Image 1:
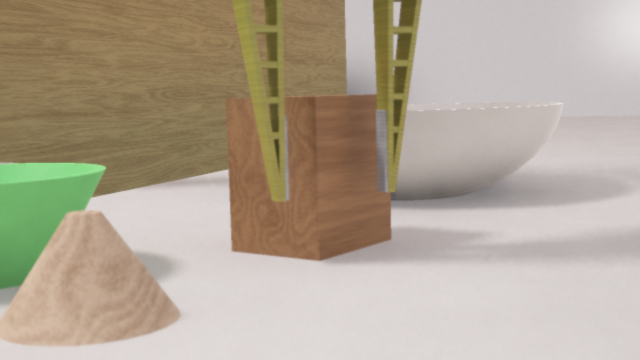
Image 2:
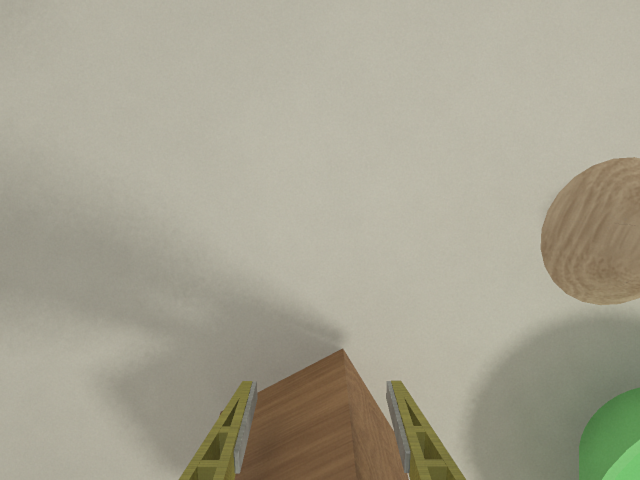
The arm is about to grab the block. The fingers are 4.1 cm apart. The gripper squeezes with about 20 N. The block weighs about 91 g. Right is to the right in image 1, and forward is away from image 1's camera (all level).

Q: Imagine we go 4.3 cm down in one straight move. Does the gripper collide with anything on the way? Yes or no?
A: Yes
